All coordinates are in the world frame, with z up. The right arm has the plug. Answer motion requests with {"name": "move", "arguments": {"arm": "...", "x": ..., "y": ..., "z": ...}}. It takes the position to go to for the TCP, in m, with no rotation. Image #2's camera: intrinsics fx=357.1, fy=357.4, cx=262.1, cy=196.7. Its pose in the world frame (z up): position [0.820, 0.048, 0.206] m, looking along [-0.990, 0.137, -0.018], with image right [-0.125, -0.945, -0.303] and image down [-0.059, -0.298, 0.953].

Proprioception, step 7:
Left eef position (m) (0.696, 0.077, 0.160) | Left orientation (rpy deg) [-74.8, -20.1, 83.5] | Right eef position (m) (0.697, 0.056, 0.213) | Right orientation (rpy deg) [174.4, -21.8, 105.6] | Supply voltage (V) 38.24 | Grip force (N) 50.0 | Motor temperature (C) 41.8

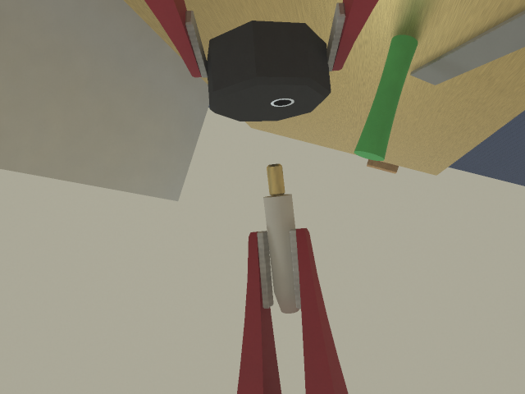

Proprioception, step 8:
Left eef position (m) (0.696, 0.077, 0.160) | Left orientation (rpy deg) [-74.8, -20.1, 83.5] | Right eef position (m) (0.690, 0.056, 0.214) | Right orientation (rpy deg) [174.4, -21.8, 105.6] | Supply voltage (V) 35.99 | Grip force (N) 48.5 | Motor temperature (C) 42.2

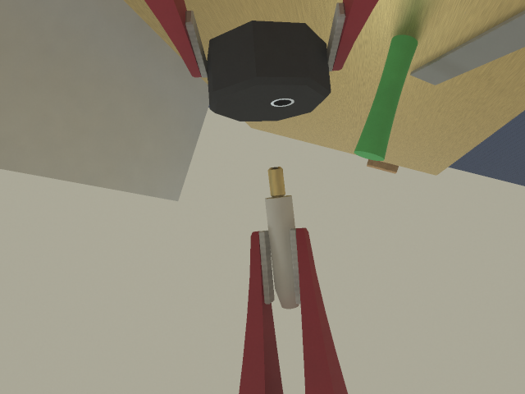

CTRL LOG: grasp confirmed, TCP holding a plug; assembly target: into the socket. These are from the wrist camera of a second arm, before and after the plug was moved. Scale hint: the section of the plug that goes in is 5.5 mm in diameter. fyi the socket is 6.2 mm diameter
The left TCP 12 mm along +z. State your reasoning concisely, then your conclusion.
Now at (0.696, 0.077, 0.160)
Move by (0.000, 0.000, 0.012)
x: 0.696 + 0.000 = 0.696
y: 0.077 + 0.000 = 0.077
z: 0.160 + 0.012 = 0.172
So: {"name": "move", "arguments": {"arm": "left", "x": 0.696, "y": 0.077, "z": 0.172}}
